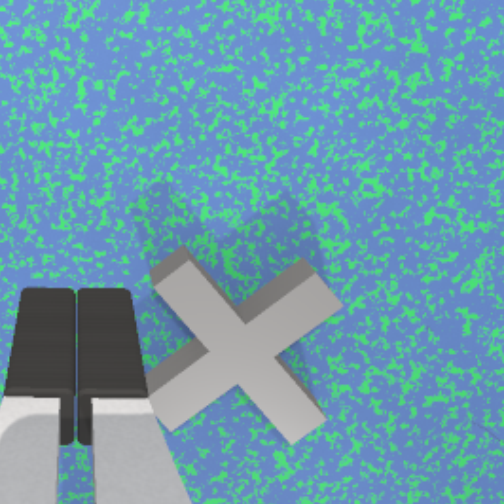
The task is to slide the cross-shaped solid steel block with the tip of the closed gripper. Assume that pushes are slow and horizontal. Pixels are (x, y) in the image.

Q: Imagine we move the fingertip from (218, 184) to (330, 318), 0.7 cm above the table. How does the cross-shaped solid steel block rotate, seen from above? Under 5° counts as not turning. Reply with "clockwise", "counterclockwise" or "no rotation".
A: clockwise
